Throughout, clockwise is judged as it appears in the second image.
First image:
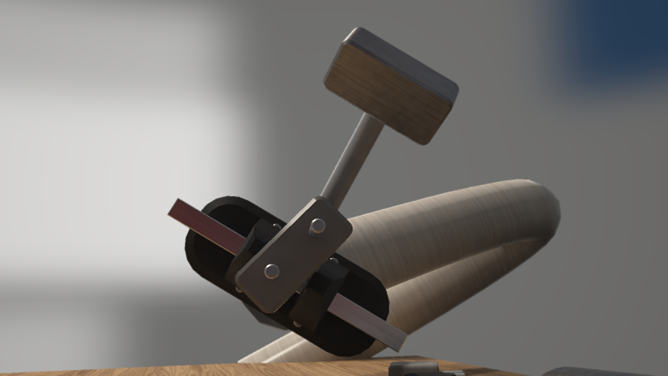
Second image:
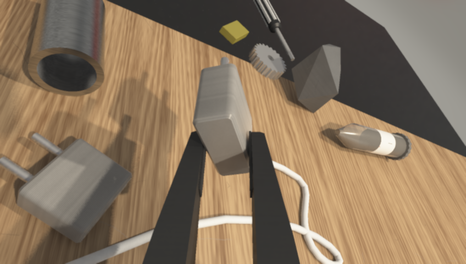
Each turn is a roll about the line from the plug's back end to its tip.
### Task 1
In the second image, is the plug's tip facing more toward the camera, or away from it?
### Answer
away
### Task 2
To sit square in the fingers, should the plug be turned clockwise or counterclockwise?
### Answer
clockwise
